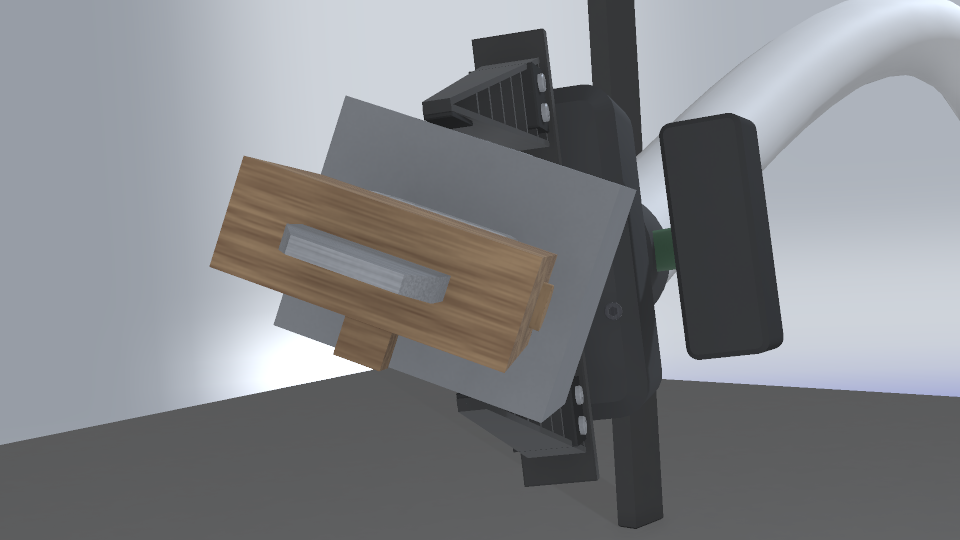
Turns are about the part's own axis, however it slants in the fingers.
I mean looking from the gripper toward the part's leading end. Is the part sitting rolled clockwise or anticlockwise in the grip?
Anticlockwise
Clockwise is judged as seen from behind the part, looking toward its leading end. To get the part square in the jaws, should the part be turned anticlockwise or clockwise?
Clockwise
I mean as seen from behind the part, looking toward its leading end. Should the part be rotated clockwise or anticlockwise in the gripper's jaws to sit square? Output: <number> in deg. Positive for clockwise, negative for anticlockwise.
26
